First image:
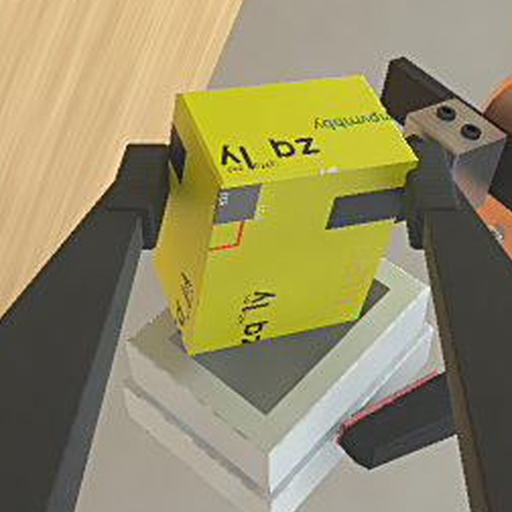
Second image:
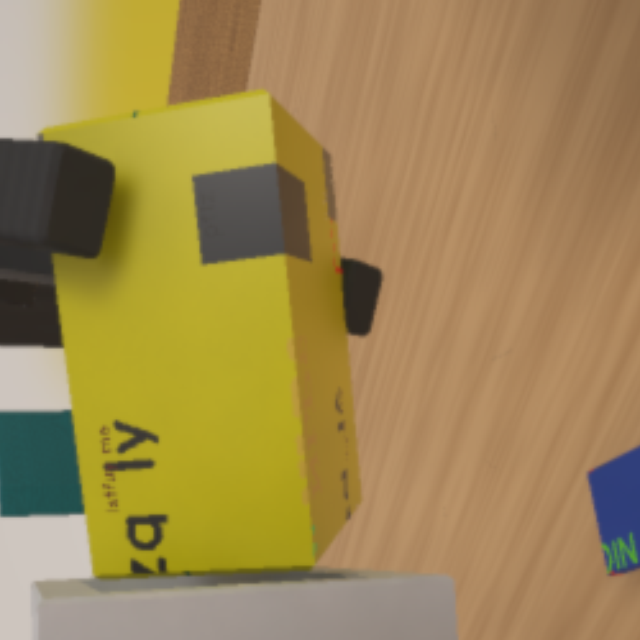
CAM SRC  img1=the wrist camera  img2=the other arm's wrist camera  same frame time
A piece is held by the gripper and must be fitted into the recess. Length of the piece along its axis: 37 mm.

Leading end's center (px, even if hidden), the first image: (254, 293)
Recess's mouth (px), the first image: (281, 313)
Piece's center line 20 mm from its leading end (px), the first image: (276, 207)
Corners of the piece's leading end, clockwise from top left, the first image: (156, 267), (311, 240), (352, 318), (189, 354)
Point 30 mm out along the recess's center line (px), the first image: (281, 191)
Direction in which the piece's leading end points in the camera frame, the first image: [-0.20, 0.70, 0.69]
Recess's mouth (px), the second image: (203, 578)
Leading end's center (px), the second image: (244, 539)
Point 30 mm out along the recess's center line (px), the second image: (187, 255)
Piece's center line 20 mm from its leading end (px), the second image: (221, 326)
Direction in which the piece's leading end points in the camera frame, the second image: [0.11, 0.99, 0.14]
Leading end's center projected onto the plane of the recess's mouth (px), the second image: (245, 575)
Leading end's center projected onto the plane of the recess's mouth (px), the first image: (255, 305)

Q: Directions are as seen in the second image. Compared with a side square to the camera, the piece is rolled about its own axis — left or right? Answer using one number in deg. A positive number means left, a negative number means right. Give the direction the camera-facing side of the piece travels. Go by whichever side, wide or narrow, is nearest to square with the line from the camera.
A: +15

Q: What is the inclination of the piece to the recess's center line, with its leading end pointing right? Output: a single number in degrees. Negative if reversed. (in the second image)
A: +3

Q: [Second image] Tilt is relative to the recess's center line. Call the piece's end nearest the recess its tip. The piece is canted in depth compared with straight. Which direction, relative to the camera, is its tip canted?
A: Away from the camera

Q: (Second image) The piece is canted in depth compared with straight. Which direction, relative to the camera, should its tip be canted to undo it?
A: Toward the camera

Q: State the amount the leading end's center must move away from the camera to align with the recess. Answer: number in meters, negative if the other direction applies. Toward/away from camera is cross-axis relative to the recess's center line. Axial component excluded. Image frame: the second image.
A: -0.002

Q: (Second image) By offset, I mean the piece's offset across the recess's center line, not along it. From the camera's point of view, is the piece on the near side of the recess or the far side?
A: The far side.

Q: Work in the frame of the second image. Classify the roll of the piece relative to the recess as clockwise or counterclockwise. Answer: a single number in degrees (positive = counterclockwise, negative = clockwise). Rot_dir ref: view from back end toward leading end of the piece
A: -28

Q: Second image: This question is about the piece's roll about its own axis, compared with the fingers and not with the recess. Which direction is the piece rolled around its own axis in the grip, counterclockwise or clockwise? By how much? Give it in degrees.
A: Counterclockwise, 23°

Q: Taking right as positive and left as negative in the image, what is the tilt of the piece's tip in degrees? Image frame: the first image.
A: -11°

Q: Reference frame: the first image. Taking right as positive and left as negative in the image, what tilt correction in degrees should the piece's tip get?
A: 11°

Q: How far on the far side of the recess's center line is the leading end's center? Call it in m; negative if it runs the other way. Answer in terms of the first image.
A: +0.002

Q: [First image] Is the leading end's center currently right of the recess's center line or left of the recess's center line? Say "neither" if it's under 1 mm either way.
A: Left

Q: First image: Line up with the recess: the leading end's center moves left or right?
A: Right
